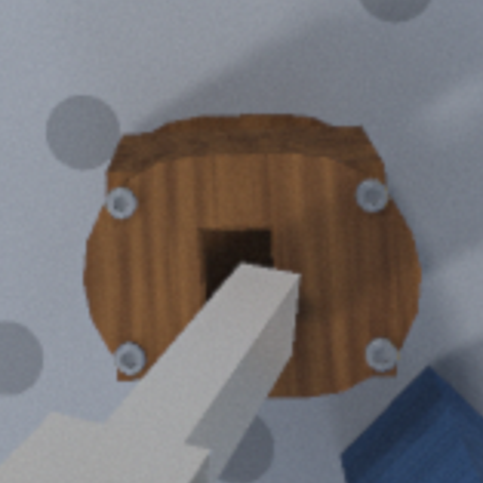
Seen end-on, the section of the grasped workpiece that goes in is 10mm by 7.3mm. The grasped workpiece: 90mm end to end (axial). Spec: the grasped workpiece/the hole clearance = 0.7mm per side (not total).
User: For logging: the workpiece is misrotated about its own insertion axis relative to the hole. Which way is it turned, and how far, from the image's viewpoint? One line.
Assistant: clockwise 9 degrees

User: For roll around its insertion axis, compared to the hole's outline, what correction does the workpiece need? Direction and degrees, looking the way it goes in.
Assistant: Counterclockwise 9°

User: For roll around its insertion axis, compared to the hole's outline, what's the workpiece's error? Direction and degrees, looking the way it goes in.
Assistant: Clockwise 9°

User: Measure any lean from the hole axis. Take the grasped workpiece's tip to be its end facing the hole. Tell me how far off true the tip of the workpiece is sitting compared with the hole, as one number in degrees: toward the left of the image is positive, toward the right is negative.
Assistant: -13°

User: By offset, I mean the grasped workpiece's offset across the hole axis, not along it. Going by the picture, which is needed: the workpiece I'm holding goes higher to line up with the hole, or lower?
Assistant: higher

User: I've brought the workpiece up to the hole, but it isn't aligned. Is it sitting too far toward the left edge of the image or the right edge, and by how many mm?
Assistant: The right edge, 3 mm

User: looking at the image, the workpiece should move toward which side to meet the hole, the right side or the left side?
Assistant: the left side

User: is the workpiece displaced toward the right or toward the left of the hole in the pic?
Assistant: toward the right
